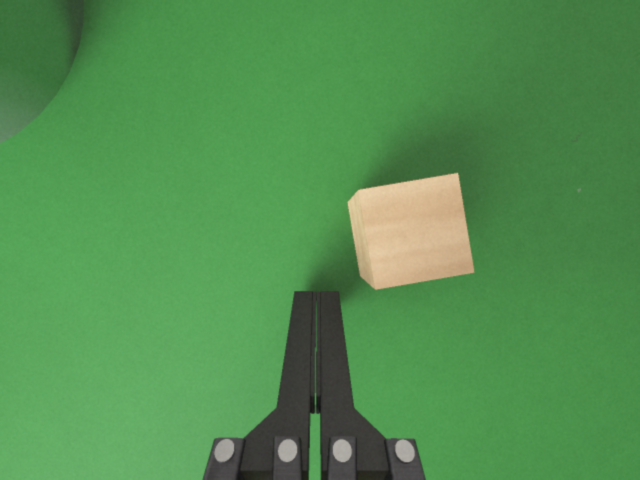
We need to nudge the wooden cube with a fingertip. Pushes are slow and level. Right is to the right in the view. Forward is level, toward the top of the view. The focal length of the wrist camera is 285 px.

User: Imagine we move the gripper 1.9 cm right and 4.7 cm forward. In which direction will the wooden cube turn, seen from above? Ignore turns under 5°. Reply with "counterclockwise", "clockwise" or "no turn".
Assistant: clockwise

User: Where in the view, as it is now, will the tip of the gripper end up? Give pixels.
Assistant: [362, 184]

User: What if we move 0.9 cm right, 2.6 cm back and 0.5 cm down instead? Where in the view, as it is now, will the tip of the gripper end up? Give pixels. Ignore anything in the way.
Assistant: [338, 360]
